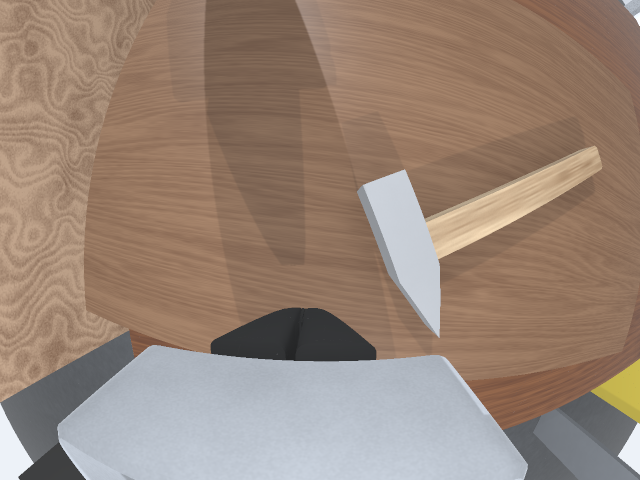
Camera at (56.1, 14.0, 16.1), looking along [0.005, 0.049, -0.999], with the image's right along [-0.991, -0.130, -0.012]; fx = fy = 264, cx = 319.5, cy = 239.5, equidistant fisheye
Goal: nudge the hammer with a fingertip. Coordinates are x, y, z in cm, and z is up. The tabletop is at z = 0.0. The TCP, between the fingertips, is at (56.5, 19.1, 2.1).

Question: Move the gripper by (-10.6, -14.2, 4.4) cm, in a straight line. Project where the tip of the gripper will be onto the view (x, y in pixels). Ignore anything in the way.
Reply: (534, 88)

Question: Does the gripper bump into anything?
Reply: No.

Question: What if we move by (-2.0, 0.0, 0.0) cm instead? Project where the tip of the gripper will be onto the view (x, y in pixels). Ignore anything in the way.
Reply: (341, 323)

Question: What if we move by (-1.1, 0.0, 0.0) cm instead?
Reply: (324, 321)

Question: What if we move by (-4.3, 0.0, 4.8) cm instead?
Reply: (402, 368)

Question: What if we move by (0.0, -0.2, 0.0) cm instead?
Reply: (305, 315)

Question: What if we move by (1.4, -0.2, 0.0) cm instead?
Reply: (279, 312)

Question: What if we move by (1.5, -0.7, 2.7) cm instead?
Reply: (269, 320)
